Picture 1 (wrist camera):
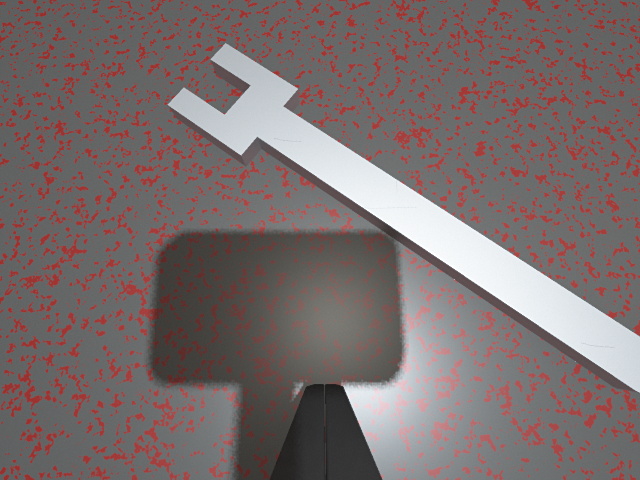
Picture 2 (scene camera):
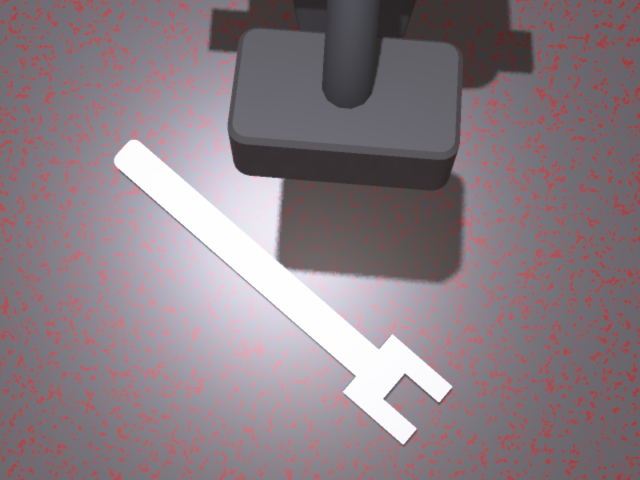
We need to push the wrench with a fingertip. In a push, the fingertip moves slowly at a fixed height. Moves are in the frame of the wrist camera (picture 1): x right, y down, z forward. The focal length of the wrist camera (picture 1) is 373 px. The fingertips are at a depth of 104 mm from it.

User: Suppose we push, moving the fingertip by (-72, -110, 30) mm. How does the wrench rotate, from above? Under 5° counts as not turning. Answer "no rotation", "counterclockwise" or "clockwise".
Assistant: no rotation
